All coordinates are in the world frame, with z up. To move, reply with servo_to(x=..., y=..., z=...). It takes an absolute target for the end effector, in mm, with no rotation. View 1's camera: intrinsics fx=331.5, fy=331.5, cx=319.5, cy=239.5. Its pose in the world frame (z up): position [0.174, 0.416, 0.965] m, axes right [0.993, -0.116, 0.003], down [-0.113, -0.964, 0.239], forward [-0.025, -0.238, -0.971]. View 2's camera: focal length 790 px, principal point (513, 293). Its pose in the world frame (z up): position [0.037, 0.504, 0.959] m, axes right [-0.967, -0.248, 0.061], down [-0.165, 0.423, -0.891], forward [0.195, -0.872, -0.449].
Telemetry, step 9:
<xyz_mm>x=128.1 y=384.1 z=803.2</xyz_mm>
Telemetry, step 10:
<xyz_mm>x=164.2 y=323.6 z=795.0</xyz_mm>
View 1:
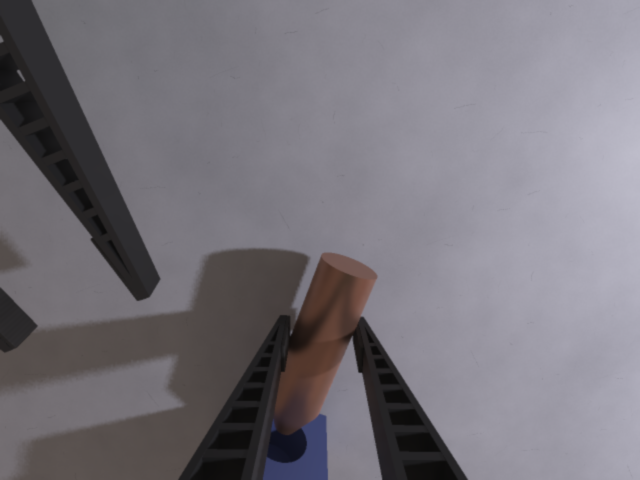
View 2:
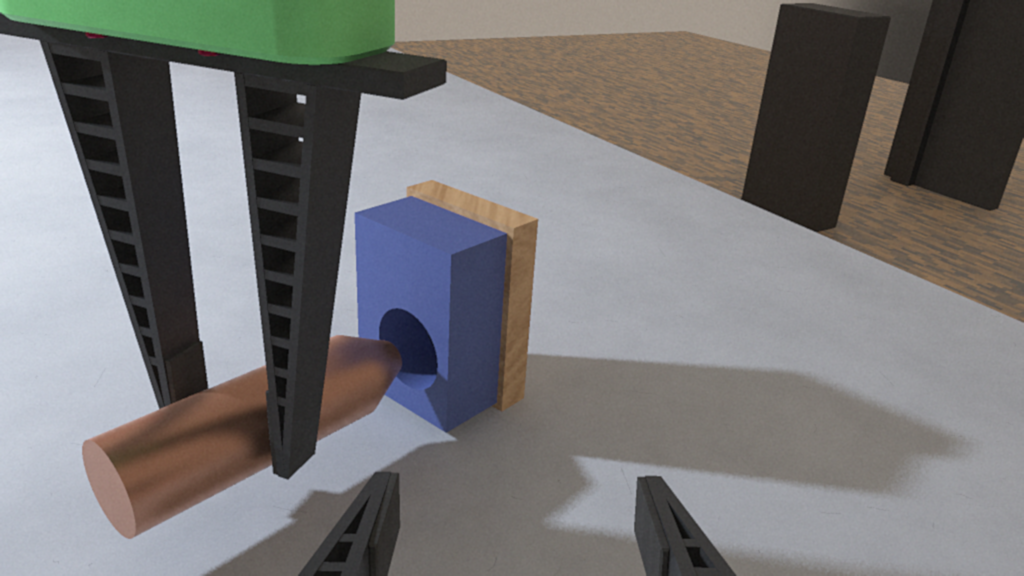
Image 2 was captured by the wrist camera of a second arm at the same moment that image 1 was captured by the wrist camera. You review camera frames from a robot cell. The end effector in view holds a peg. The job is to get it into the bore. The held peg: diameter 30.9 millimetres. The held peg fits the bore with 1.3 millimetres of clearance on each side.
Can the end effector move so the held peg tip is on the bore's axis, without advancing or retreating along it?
servo_to(x=164.3, y=323.5, z=794.6)
